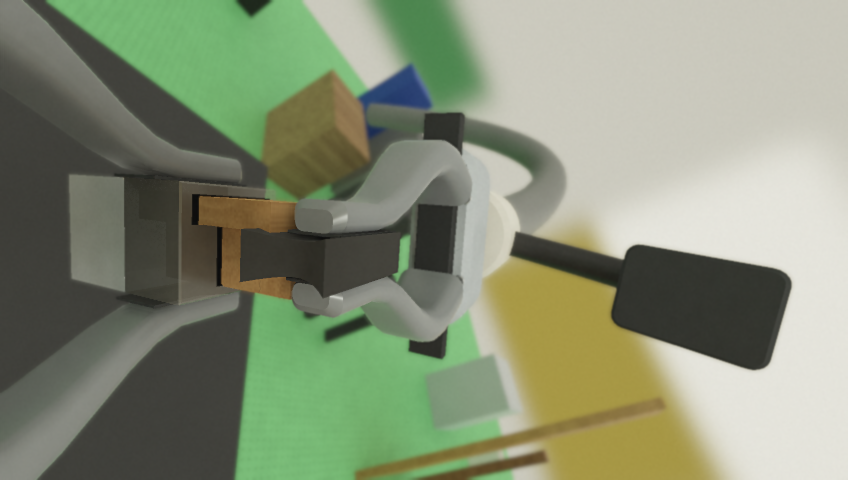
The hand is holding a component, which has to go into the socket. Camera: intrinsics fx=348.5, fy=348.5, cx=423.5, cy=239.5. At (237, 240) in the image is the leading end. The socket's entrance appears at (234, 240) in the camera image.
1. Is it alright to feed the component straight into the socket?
Yes. It's lined up and straight, so guide it straight in.
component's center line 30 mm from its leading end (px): (332, 254)
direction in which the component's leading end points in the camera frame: [-0.93, -0.10, 0.36]
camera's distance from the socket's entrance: 10.5 cm
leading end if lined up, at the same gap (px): (237, 240)
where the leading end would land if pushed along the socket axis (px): (234, 240)
